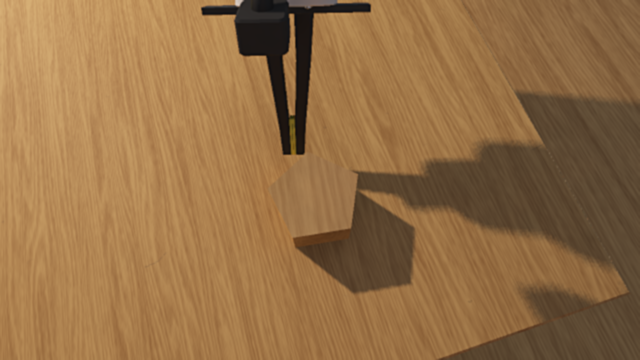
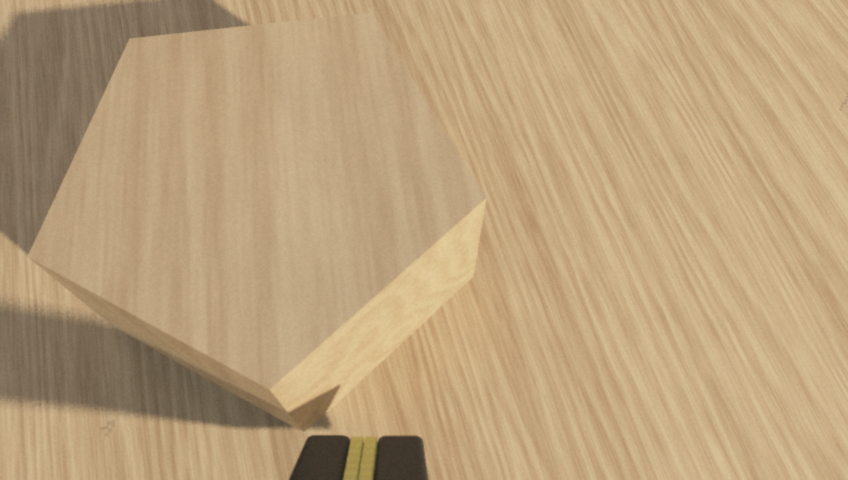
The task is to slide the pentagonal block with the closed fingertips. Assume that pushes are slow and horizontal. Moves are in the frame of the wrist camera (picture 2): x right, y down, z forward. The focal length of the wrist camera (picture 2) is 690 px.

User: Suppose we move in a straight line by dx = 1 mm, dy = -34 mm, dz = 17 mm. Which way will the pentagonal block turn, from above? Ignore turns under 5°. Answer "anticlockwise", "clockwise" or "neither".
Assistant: anticlockwise

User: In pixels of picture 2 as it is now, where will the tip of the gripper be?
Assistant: [379, 260]

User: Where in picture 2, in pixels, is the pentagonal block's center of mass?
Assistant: [277, 211]
